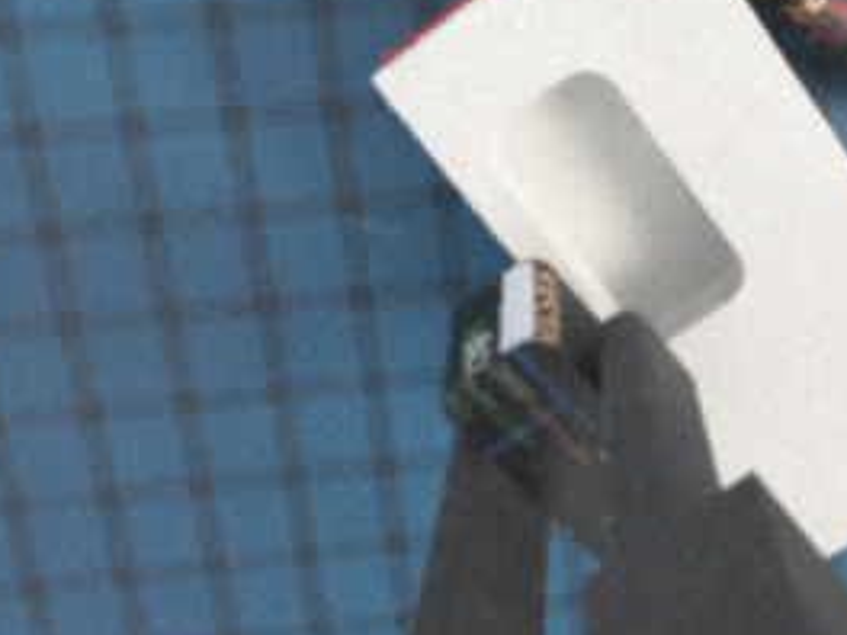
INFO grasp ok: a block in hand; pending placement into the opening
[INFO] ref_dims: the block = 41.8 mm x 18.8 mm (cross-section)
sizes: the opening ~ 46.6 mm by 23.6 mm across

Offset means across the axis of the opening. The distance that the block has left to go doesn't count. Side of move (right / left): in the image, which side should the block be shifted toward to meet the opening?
Right
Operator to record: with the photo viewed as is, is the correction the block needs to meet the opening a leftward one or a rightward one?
Rightward
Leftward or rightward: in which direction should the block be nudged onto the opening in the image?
Rightward
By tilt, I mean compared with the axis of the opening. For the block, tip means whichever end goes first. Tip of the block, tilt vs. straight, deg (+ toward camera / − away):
9°
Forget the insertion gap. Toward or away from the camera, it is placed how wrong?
Too far away from the camera
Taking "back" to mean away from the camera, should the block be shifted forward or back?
forward
